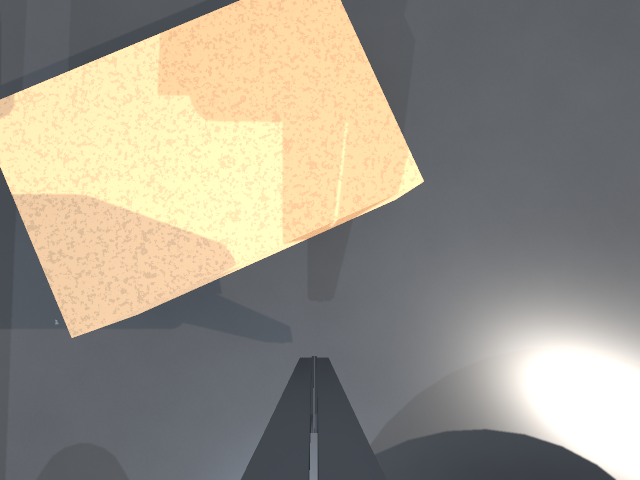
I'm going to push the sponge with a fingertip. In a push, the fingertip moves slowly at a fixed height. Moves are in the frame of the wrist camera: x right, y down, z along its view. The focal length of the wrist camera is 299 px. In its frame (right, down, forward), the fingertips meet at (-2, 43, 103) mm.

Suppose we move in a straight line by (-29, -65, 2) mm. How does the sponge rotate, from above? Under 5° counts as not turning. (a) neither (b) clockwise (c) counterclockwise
a

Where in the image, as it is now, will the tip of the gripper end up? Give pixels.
(231, 177)

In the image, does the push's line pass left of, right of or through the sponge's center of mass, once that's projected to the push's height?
Through it

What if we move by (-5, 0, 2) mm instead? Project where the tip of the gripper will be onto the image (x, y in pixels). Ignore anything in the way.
(301, 360)
